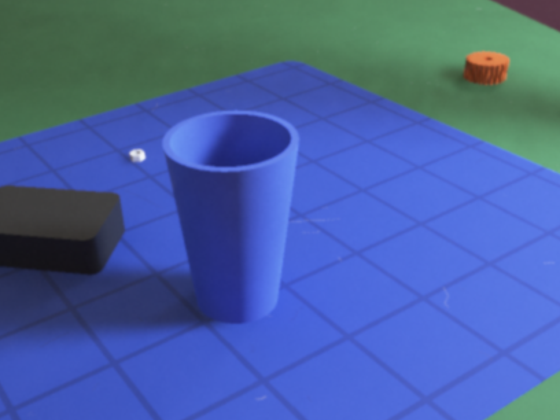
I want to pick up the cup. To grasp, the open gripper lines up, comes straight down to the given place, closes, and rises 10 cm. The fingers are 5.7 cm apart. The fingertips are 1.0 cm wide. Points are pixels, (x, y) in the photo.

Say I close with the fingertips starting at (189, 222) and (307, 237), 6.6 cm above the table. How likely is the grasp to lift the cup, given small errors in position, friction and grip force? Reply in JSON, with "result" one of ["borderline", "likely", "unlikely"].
{"result": "unlikely"}
